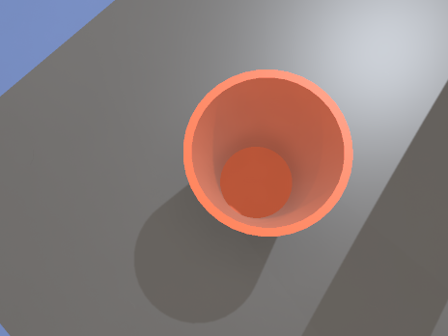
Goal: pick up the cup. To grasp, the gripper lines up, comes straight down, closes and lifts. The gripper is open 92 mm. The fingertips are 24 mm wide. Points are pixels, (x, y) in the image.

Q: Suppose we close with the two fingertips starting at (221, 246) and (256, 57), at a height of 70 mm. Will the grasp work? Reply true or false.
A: true
